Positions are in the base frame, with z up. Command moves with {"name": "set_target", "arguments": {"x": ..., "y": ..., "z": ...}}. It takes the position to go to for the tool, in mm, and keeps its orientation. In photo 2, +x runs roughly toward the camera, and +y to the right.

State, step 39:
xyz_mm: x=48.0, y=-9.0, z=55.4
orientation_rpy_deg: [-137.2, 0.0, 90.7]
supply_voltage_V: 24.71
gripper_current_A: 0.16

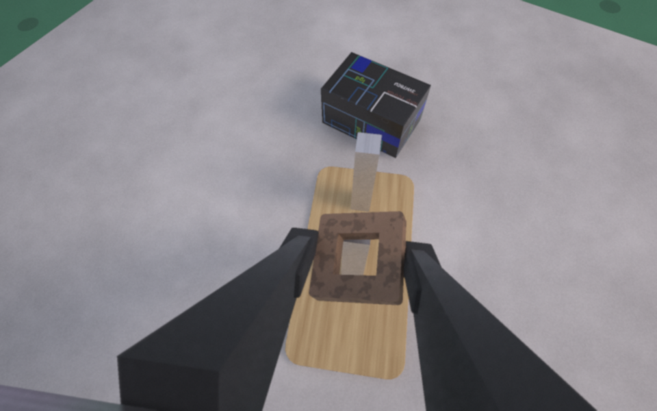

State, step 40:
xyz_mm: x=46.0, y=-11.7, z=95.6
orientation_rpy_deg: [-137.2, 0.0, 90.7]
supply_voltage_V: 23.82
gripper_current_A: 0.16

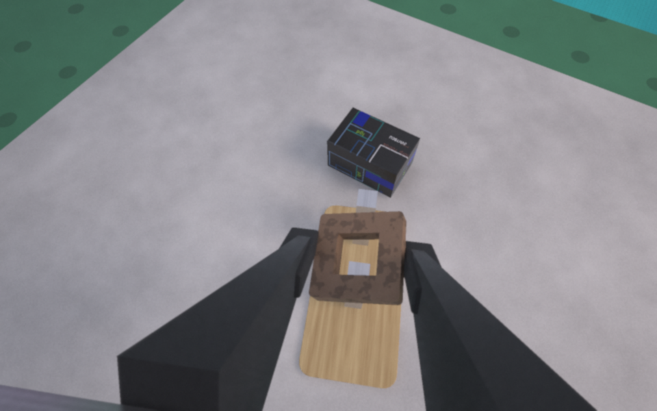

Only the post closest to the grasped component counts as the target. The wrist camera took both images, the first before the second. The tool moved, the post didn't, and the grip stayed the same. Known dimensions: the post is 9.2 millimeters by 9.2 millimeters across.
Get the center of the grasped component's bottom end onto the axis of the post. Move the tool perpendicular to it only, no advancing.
{"name": "set_target", "arguments": {"x": 35.9, "y": -11.1, "z": 95.6}}
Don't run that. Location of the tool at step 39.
x=48.0, y=-9.0, z=55.4
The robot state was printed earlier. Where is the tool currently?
x=46.0, y=-11.7, z=95.6
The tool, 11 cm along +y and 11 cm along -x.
{"name": "set_target", "arguments": {"x": -64.0, "y": 98.3, "z": 95.6}}
